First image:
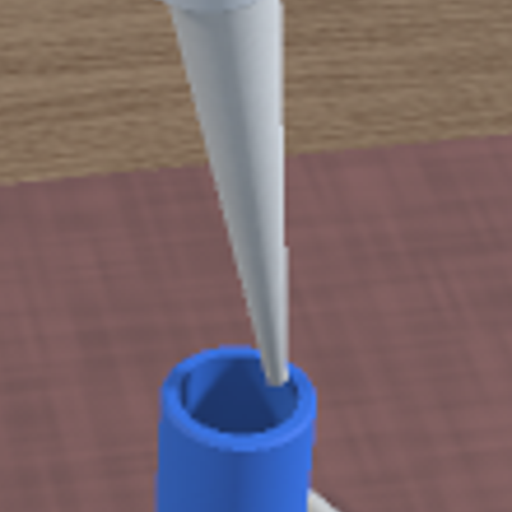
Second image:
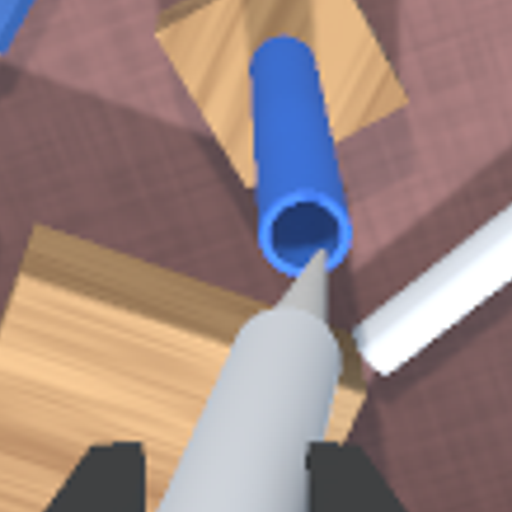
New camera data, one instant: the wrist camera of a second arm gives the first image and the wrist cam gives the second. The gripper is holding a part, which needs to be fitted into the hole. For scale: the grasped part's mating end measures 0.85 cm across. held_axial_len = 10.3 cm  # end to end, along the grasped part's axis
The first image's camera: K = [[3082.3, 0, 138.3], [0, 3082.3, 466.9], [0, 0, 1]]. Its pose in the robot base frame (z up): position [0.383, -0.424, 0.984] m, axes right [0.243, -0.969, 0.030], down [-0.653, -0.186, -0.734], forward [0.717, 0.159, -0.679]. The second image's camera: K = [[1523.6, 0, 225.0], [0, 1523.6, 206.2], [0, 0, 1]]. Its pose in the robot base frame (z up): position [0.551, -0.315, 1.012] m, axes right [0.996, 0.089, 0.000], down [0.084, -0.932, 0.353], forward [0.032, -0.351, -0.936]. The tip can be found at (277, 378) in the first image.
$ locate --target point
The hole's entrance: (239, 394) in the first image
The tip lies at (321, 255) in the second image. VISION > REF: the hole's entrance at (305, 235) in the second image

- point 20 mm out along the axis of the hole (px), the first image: (252, 200)
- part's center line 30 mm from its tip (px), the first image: (240, 112)
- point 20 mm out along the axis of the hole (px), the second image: (313, 294)
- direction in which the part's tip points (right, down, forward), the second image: [0.15, -0.22, 0.96]
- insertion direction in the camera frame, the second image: [0.00, -0.35, 0.94]
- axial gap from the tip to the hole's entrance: 0.3 mm
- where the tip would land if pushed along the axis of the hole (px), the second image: (321, 254)
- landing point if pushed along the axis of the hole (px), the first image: (276, 380)

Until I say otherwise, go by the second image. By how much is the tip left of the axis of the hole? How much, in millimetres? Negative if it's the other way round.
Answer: -1.8

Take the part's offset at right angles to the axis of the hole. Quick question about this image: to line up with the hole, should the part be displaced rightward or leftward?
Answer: It should be displaced leftward.

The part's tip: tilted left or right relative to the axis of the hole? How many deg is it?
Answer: right, 7°

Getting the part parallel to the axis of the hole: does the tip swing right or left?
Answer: left

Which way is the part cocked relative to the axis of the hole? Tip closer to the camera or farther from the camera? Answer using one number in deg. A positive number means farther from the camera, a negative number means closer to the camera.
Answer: 9

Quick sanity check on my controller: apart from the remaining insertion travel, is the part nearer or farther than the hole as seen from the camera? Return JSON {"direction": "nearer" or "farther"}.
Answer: {"direction": "farther"}

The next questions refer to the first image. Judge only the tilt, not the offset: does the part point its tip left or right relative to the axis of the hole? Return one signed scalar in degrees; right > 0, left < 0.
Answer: 8

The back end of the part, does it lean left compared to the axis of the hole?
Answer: yes

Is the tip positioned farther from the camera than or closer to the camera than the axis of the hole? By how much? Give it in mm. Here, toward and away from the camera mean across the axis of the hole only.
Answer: farther, 2.0 mm

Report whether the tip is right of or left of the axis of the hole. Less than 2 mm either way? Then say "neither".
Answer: right

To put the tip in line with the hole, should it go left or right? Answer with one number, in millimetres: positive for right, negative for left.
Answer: -3.0
